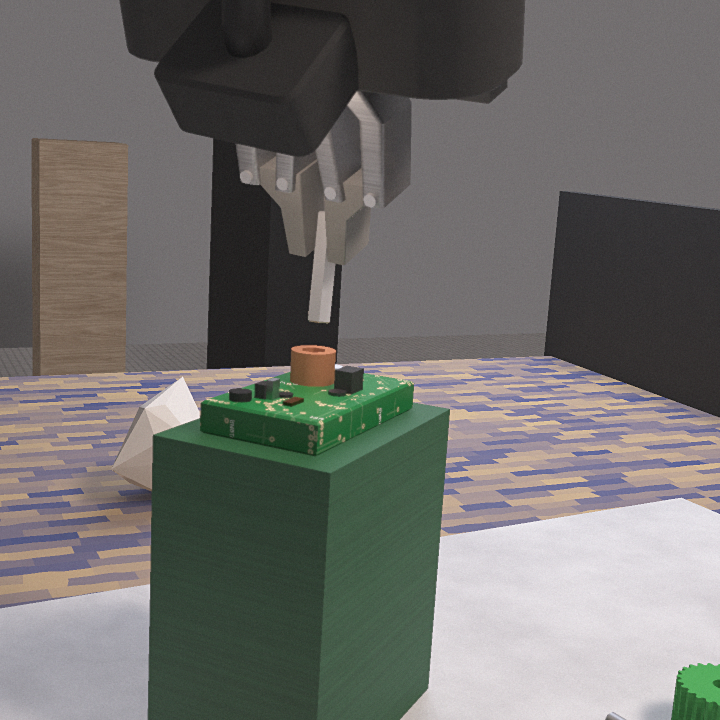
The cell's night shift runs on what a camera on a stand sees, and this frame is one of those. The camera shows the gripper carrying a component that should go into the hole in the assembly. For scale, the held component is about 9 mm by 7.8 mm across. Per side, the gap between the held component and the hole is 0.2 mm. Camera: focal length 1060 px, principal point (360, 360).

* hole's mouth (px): (313, 349)
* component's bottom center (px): (318, 322)
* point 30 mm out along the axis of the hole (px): (317, 268)
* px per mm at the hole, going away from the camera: 0.5
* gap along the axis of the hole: 10.3 mm
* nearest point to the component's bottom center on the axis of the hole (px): (315, 322)
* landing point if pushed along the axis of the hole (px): (317, 349)
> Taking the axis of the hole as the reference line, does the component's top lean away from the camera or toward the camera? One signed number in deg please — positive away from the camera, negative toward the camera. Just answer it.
5.7
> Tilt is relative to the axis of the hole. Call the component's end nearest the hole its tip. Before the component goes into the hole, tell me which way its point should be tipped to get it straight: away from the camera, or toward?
Away
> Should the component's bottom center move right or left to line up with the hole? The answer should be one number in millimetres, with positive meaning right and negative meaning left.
-1.3
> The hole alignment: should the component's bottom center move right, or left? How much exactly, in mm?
left, 1.3 mm
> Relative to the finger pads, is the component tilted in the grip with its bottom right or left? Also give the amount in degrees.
right, 5.3 degrees
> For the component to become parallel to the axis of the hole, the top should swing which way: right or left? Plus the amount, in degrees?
left, 2.7 degrees
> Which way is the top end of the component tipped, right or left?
It's tipped right.
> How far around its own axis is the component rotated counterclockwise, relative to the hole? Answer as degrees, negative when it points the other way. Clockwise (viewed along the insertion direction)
0.0
